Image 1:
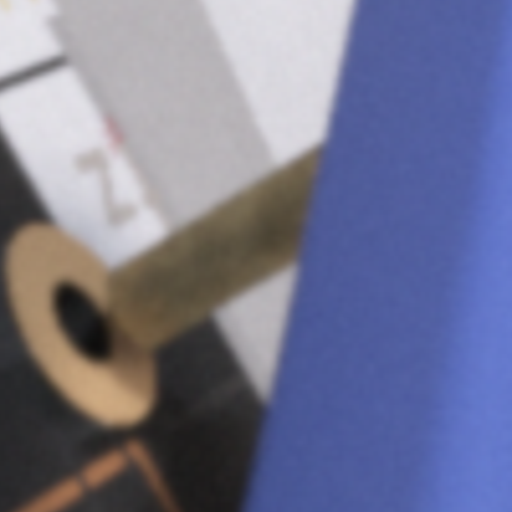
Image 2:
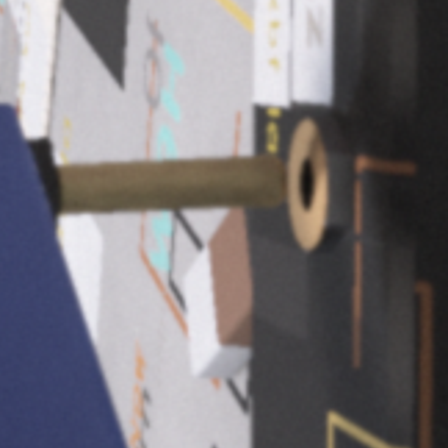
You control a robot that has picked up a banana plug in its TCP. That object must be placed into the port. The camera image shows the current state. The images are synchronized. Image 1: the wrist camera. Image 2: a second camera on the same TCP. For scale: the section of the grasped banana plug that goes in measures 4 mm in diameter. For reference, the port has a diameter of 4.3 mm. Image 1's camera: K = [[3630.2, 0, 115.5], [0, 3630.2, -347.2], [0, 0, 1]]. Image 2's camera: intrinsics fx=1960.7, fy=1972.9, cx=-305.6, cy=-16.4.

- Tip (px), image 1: (126, 311)
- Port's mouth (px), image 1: (81, 323)
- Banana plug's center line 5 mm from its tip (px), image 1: (207, 263)
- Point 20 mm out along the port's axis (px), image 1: (427, 113)
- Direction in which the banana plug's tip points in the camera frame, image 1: [-0.72, 0.52, 0.46]
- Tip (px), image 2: (282, 180)
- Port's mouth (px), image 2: (307, 184)
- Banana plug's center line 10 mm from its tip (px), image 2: (153, 185)
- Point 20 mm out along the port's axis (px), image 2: (49, 178)
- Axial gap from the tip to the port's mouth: 2.1 mm
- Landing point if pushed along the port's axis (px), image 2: (309, 180)
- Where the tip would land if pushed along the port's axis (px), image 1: (91, 333)

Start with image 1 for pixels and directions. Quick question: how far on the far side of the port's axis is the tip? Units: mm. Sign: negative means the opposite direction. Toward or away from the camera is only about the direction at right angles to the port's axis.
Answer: 0.3

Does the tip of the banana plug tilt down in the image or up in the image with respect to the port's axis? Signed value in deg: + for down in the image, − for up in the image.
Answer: 0

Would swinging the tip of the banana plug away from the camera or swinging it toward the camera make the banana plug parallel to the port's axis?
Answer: Toward
